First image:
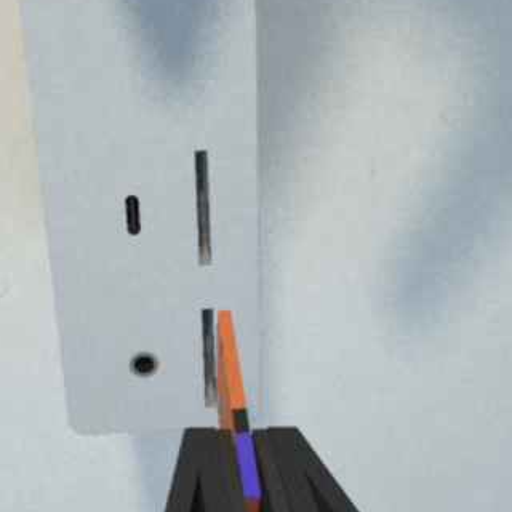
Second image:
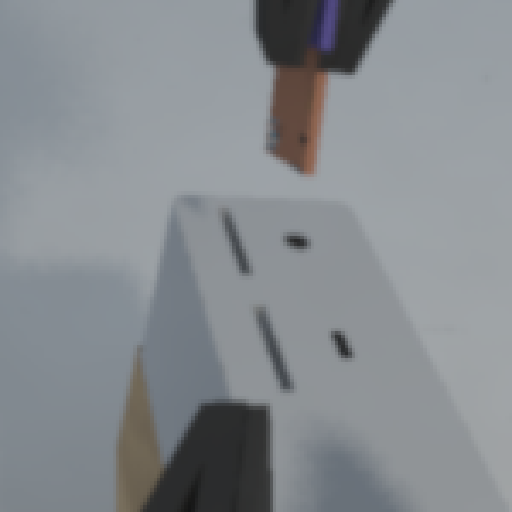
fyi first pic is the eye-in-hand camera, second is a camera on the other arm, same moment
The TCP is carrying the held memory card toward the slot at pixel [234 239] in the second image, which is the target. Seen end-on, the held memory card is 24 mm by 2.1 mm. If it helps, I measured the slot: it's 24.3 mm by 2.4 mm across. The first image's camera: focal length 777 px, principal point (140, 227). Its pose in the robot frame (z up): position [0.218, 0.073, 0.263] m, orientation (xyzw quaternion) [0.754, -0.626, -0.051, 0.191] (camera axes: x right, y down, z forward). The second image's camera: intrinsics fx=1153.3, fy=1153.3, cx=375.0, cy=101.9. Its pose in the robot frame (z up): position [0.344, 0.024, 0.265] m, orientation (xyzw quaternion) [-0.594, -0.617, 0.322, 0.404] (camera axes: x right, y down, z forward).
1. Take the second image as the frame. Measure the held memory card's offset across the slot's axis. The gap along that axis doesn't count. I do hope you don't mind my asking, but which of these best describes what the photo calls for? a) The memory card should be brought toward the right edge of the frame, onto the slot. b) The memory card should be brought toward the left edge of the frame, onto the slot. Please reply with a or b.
b
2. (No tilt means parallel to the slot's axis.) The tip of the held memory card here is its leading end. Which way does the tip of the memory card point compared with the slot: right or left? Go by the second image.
Right
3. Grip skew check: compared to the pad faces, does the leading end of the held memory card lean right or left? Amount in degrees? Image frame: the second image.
1 degree right
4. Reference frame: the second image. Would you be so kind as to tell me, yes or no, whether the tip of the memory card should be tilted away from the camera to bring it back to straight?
Yes
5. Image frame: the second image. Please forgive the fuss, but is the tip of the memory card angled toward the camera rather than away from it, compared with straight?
Yes
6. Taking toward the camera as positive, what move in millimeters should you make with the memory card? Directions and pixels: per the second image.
-17.6 mm
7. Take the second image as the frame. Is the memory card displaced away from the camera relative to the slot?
No
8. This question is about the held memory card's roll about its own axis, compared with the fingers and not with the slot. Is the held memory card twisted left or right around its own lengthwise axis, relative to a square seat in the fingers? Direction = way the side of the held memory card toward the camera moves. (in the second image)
right
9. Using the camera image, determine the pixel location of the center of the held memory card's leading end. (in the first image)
(222, 357)
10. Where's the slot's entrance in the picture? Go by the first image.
(209, 360)
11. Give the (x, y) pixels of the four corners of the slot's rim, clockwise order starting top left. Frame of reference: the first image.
(201, 309), (213, 309), (216, 407), (205, 408)
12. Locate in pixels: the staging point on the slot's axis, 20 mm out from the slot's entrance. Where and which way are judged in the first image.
(220, 415)
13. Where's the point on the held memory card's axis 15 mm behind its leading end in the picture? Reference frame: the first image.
(233, 434)
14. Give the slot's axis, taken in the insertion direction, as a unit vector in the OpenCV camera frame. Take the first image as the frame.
[-0.02, -0.36, 0.93]
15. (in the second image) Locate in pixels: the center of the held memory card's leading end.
(288, 163)
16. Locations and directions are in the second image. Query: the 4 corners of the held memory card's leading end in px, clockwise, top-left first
(264, 151), (275, 151), (314, 176), (303, 176)
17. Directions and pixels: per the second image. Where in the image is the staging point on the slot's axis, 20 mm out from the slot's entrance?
(254, 158)
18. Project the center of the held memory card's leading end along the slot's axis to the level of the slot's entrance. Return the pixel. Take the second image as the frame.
(255, 294)
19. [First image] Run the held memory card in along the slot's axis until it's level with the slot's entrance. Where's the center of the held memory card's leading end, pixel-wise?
(205, 280)
